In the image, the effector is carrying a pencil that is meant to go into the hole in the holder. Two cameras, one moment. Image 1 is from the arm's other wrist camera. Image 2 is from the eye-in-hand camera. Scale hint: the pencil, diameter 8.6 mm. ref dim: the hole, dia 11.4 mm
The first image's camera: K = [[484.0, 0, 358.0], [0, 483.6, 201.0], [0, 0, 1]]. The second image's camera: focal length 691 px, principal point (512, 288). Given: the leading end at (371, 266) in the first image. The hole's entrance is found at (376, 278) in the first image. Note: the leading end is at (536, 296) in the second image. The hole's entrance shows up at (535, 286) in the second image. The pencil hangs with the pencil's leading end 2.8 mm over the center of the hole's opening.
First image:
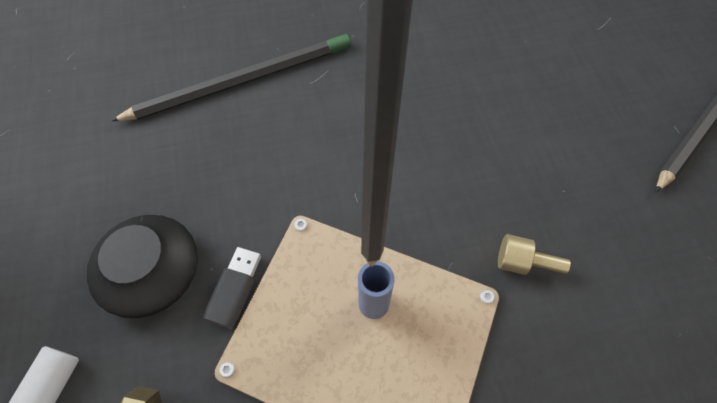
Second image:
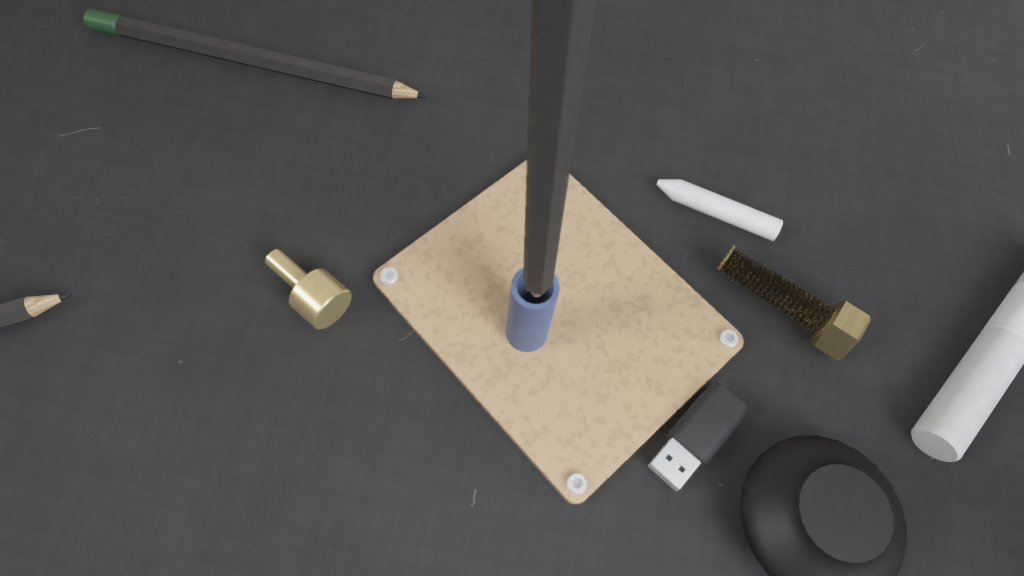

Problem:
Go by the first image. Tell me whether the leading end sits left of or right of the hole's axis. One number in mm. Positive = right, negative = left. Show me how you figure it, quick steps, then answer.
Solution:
Leading end at (371, 266), hole at (376, 278)
Gap along the axis ≈ 2.8 mm
Pushed straight in, it lands at (371, 268)
Its miss has a component of 5.6 px left
Scale that way ≈ 2.49 px/mm
Offset = 5.6 / 2.49 = 2.2 mm
So: -2.2

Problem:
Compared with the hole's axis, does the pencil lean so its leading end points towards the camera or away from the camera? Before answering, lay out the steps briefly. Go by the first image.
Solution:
If it were straight, the pencil would be seen about 19° from end-on
It's seen about 24° from end-on
Its tail end leans 24 - 19 = 5° away from the camera, so its leading end points towards the camera
So: towards

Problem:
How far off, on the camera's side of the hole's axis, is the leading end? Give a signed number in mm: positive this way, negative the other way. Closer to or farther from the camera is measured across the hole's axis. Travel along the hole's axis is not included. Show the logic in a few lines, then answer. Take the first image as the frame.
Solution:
The first image: leading end at (371, 266), hole at (376, 278)
The second image: leading end at (536, 296), hole at (535, 286)
Let g be the gap along the axis, d the offset away from the first image's camera, and s the offset to the right in the first image
s ≈ -2.2 mm
In the first image it looks 4.5 mm out along the axis: 0.3 g + 0.95 d + 0.02 s = 4.5
In the second image it looks -2.8 mm out along the axis: 0.42 g - 0.86 d + 0.3 s = -2.8
Solving: g = 2.9 mm, d = 3.9 mm
So: -3.9
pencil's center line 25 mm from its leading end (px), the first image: (373, 237)
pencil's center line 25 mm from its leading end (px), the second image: (539, 265)
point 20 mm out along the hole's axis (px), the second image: (541, 256)
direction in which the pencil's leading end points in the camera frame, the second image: [0.00, 0.34, 0.94]
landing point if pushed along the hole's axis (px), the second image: (535, 300)

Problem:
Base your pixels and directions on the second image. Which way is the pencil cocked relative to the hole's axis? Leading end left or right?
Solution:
right

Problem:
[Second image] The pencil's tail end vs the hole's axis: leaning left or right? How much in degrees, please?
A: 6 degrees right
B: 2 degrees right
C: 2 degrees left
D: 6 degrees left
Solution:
C
